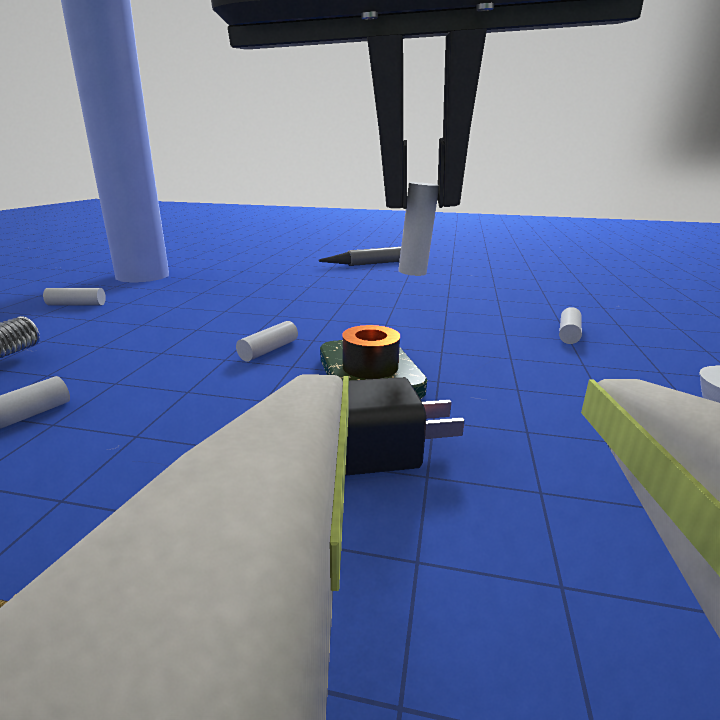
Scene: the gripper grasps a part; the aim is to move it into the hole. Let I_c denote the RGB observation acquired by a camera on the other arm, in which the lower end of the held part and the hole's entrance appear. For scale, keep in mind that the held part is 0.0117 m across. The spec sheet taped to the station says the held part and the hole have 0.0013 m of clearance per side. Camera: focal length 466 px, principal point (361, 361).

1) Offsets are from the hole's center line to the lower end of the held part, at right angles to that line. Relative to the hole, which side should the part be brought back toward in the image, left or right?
Left
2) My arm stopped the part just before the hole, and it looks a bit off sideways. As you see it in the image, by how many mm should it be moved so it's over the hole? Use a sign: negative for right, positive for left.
+16.5 mm
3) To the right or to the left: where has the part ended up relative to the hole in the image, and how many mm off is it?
To the right, 16.5 mm
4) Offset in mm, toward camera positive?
1.9 mm
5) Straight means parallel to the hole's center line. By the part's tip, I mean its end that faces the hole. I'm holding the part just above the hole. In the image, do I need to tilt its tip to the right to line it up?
Yes
